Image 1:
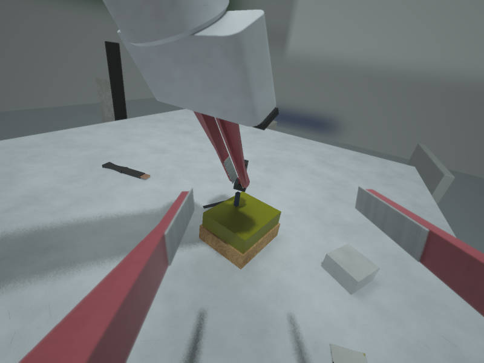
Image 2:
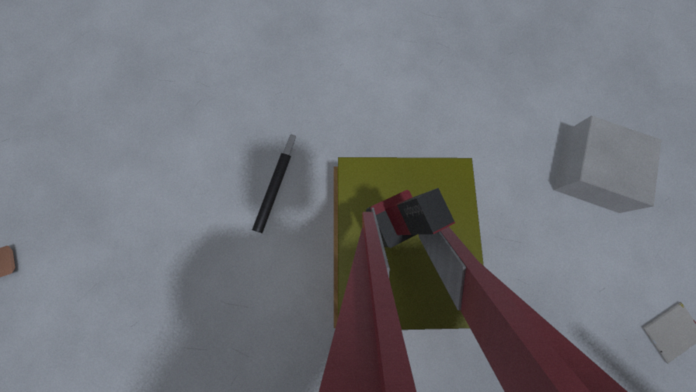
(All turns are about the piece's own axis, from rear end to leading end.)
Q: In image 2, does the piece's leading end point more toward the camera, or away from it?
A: away

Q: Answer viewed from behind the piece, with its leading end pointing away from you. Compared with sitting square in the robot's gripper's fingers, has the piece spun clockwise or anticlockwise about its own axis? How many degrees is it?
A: anticlockwise, 25 degrees
